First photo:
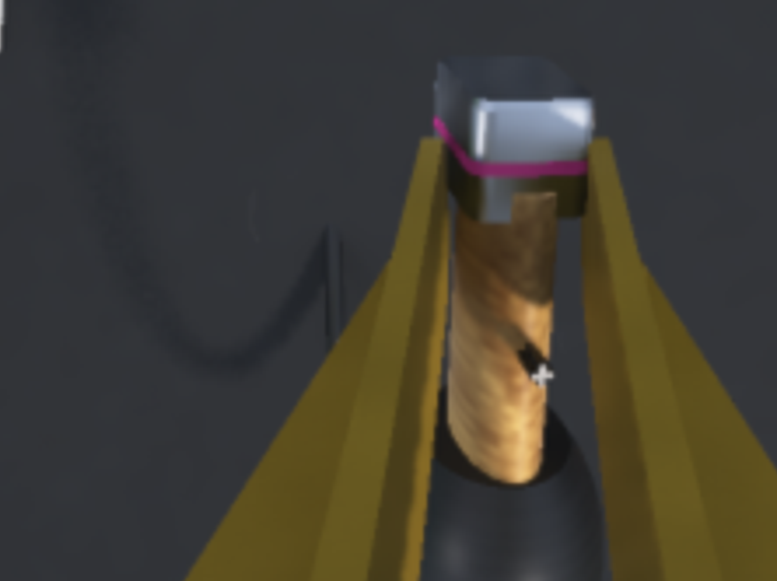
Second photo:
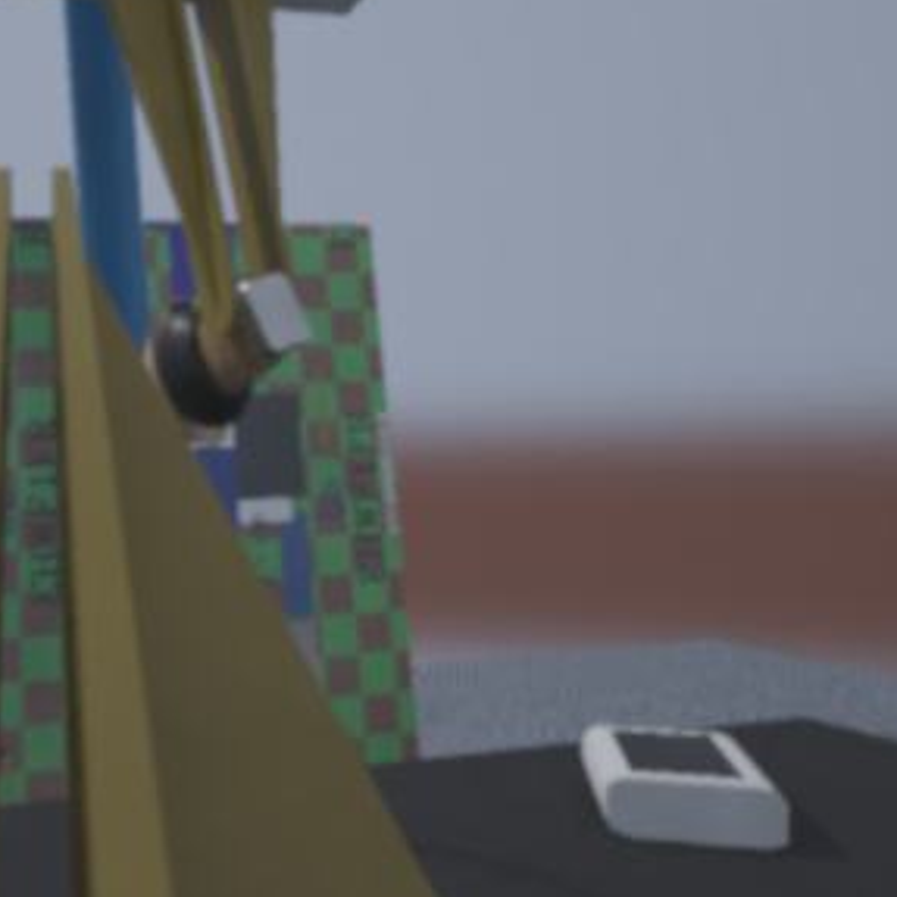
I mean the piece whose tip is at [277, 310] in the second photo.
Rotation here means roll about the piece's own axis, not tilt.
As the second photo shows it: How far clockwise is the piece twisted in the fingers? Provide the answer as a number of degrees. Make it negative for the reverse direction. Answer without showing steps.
-16
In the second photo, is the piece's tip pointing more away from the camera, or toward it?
toward
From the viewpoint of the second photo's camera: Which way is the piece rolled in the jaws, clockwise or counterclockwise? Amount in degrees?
16° counterclockwise
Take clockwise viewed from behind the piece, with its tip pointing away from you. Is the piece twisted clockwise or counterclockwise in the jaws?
clockwise
